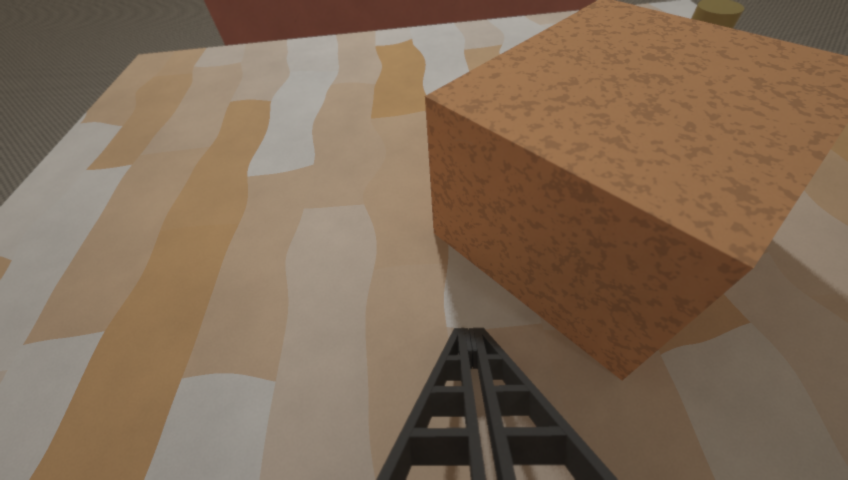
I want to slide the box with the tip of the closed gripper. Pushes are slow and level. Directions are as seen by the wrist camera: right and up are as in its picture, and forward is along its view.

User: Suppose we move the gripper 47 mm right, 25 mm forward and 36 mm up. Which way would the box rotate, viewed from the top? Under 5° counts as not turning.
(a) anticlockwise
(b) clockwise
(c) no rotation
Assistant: c
